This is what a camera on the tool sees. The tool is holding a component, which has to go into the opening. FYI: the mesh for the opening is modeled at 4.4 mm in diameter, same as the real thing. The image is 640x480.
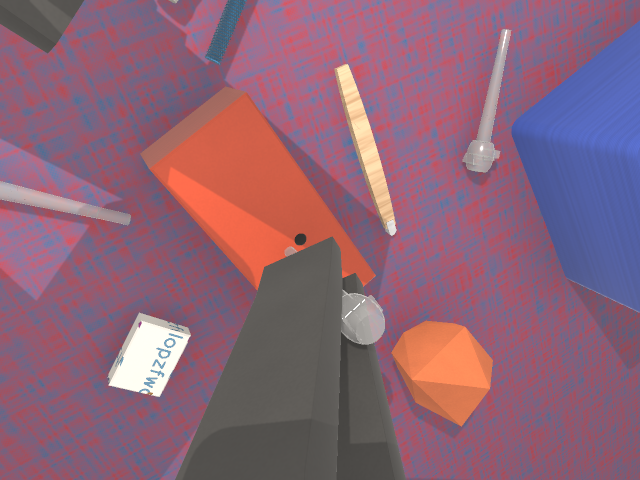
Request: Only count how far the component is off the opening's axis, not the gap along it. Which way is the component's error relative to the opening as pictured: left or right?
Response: Left

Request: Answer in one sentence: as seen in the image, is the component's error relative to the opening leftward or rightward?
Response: Its error is leftward.

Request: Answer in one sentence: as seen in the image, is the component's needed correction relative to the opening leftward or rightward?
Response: Its needed correction is rightward.

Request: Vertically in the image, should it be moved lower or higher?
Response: Higher
